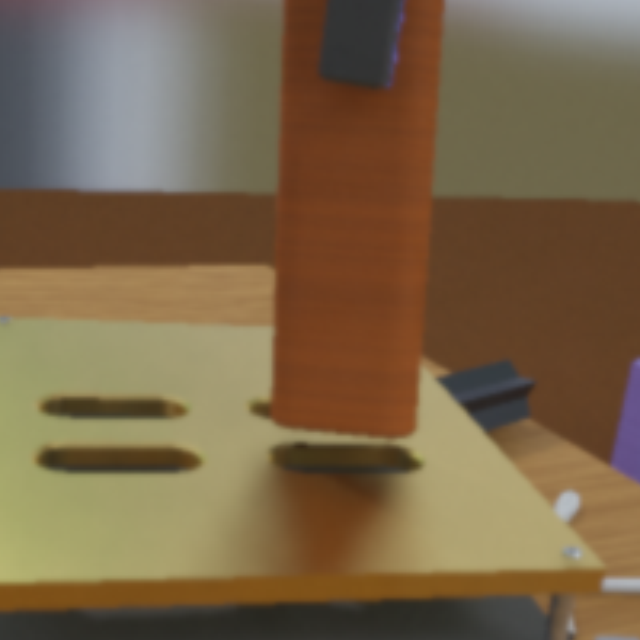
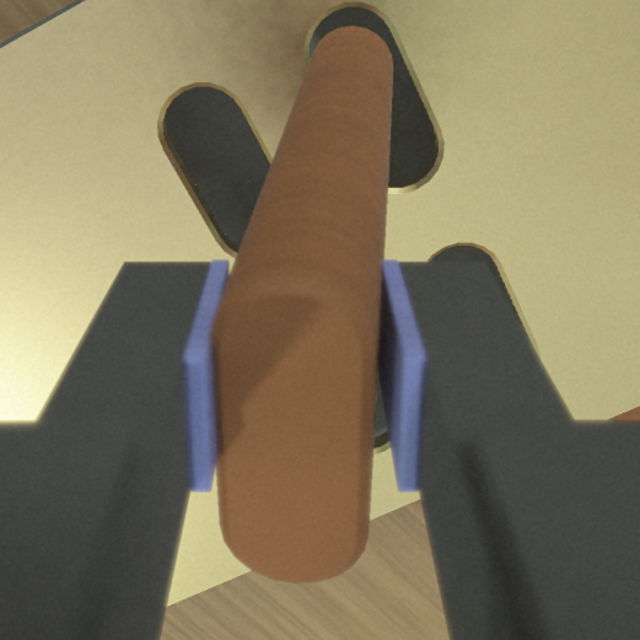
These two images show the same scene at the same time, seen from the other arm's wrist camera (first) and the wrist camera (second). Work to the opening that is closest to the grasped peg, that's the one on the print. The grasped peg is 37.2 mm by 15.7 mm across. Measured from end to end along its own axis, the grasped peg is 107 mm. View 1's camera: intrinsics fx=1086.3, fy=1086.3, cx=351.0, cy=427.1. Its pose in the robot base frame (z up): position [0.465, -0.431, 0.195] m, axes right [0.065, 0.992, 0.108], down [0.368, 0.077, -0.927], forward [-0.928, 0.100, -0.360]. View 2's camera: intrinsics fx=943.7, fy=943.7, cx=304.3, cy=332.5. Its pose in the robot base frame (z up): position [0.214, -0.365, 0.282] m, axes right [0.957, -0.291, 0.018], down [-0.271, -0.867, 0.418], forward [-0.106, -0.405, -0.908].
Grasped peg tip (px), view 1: (342, 428)
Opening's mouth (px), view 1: (346, 457)
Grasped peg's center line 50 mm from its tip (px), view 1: (352, 225)
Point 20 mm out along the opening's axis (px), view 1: (355, 381)
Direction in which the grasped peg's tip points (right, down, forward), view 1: [-0.05, 0.97, 0.24]
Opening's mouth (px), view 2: (375, 102)
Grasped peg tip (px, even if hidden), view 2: (350, 122)
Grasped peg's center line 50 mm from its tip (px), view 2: (332, 222)
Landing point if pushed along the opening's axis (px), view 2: (349, 116)
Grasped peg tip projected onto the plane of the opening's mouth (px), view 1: (340, 448)

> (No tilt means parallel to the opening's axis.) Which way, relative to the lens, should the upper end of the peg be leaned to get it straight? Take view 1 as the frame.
Toward the lens

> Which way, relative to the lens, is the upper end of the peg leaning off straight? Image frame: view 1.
Away from the lens

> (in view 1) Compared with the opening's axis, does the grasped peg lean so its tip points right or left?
Right

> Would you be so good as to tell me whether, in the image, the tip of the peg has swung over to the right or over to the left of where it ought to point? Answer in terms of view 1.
It has swung 3.7° over to the right.

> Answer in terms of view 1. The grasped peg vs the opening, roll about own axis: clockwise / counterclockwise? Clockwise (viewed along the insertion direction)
Clockwise

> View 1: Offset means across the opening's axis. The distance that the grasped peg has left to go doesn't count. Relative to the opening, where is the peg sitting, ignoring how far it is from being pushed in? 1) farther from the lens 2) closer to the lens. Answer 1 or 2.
1

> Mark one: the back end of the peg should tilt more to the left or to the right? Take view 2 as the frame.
right

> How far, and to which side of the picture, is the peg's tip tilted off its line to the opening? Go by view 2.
6.6° to the right
